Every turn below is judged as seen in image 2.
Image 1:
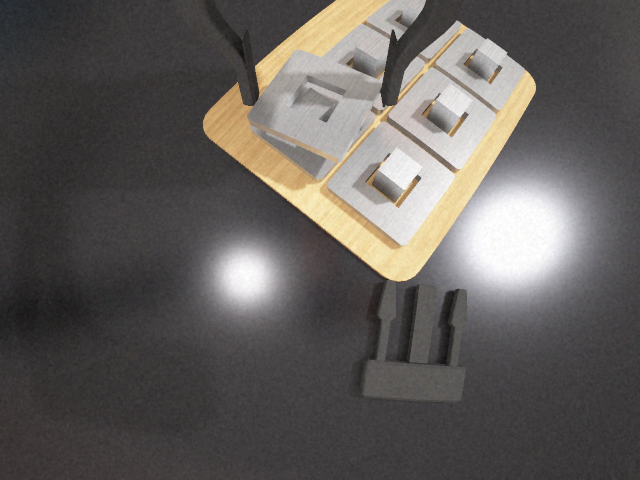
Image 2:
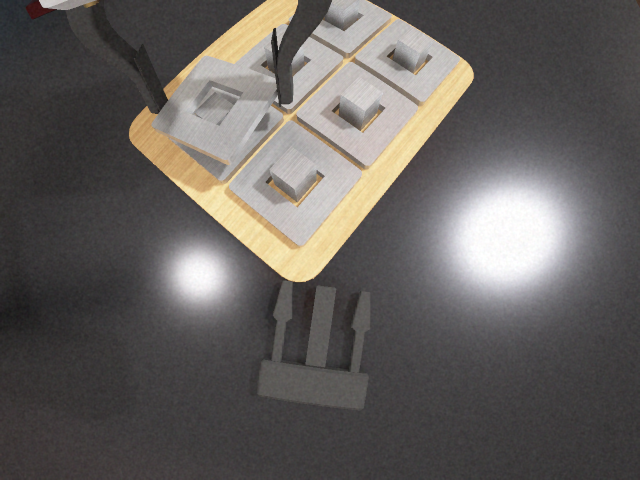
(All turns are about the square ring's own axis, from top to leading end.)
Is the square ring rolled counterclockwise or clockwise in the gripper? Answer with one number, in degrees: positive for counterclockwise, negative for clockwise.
-27

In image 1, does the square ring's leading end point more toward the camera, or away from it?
away

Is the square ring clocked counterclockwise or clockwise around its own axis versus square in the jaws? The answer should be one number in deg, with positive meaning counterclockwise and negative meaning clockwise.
-27
